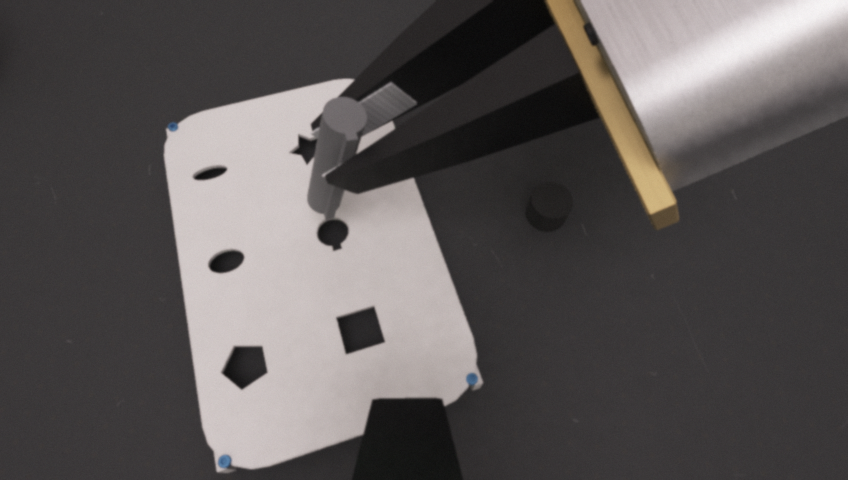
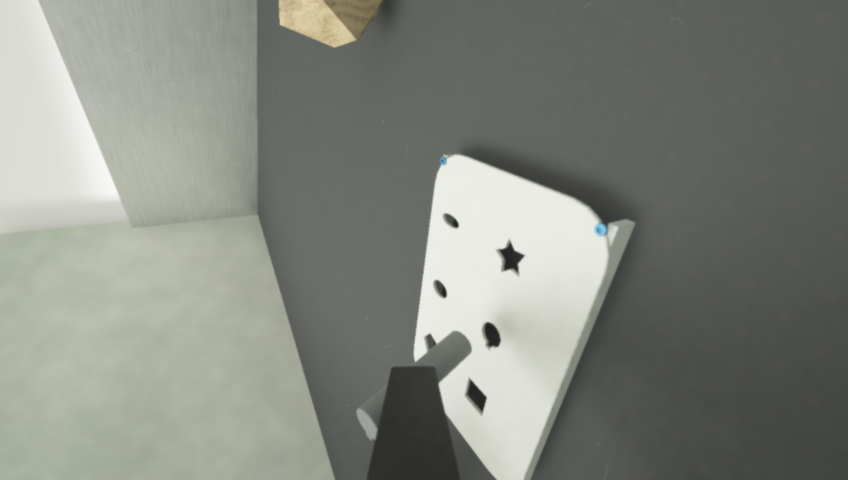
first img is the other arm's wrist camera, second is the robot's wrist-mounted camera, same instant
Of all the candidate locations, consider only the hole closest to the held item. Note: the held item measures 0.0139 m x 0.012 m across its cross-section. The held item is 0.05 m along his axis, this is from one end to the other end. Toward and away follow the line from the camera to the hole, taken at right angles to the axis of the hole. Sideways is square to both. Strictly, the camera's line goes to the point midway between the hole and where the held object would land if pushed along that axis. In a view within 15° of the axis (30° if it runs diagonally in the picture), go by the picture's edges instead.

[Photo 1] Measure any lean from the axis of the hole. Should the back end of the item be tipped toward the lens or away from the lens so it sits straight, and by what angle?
Away from the lens, 7°
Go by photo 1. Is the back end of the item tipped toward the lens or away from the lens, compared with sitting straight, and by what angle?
Toward the lens, 7°
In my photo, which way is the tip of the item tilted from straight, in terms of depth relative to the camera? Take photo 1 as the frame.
Away from the camera
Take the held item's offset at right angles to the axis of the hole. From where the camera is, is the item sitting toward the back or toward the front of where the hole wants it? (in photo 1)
back
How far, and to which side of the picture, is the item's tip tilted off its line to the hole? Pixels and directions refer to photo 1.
14° to the left
